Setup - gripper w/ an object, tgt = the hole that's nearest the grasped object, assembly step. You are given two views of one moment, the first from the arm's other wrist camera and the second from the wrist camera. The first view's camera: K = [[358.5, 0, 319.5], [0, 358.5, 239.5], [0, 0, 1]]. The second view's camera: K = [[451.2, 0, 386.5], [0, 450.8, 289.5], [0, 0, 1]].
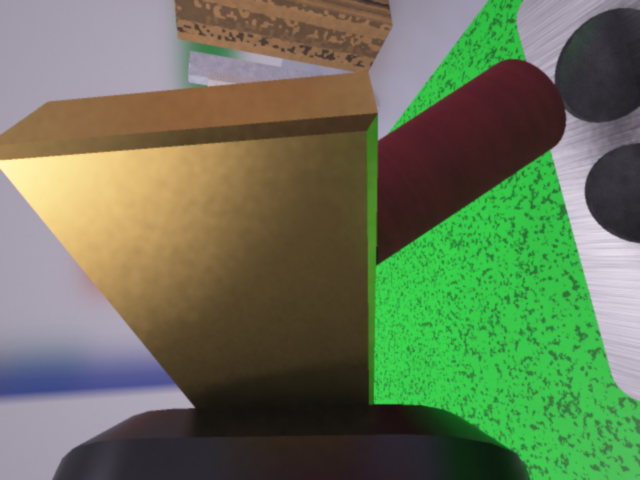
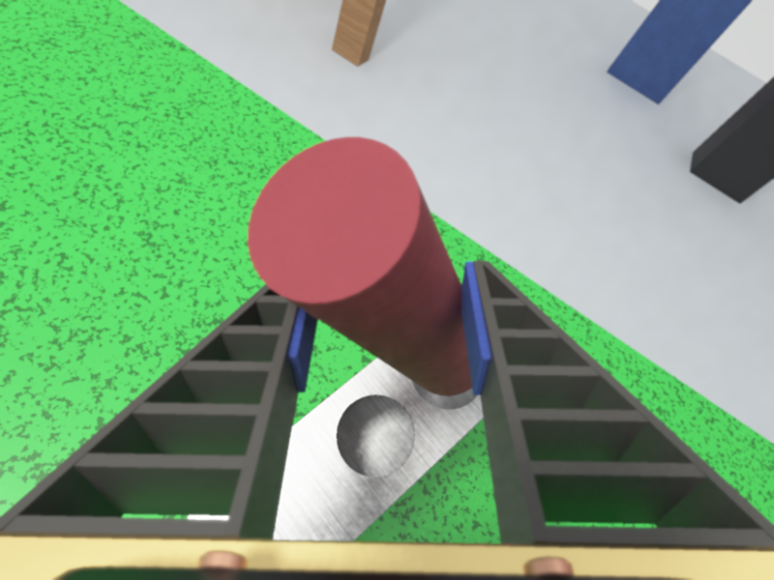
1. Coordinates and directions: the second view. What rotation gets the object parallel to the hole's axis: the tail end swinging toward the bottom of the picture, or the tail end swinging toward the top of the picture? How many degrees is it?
1 deg up

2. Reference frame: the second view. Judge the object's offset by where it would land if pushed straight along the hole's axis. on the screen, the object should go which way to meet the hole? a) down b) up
b

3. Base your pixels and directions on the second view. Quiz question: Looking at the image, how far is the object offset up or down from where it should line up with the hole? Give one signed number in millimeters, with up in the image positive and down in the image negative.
-0.6 mm

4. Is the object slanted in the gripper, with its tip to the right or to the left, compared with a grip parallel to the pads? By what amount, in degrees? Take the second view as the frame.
17 deg right

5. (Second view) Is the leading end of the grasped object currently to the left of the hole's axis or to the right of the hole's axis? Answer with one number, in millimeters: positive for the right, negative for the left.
-6.2

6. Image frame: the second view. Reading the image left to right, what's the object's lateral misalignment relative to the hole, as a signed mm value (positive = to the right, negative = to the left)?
-6.2 mm

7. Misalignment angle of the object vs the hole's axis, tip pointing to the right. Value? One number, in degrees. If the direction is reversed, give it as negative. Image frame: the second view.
21

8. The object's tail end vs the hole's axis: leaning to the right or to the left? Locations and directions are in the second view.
Left
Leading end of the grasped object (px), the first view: x=520, y=108
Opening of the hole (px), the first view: x=603, y=69
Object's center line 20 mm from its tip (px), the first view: x=465, y=145
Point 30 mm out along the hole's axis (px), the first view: x=530, y=85
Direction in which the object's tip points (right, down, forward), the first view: [0.83, -0.55, 0.04]
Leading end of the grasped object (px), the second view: x=447, y=354
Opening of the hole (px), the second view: x=447, y=371
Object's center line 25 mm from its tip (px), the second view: x=432, y=338
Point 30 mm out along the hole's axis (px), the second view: x=462, y=354
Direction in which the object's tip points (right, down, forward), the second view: [0.30, 0.34, 0.89]
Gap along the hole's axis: 31.9 mm
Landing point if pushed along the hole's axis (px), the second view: x=433, y=372
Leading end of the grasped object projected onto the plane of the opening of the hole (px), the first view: x=596, y=90

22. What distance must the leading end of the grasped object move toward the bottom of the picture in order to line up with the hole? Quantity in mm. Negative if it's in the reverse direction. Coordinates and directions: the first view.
-5.8

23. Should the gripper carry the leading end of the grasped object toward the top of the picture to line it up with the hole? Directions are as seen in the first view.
Yes
